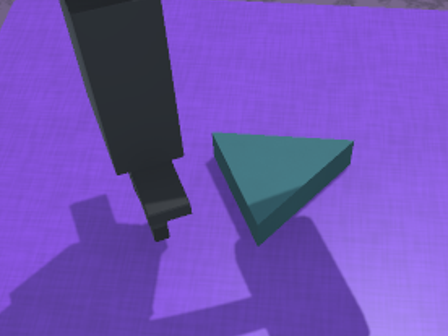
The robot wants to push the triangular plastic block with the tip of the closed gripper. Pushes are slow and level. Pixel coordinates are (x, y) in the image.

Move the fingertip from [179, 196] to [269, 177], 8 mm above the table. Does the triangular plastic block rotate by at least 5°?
No.
